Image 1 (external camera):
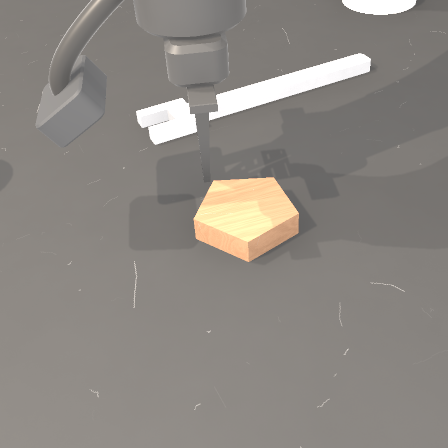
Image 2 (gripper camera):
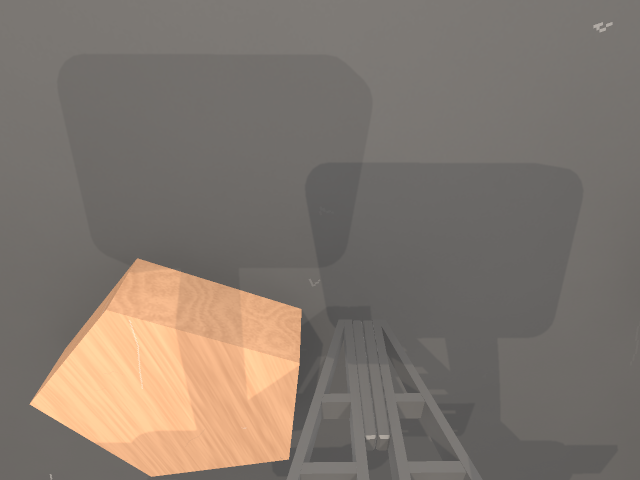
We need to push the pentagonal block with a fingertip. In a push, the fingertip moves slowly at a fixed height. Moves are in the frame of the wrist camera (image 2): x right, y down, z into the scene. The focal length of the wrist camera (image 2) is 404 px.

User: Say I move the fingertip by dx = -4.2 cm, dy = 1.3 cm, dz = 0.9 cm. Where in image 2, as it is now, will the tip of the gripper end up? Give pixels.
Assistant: [208, 367]

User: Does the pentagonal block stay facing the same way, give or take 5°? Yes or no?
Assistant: No
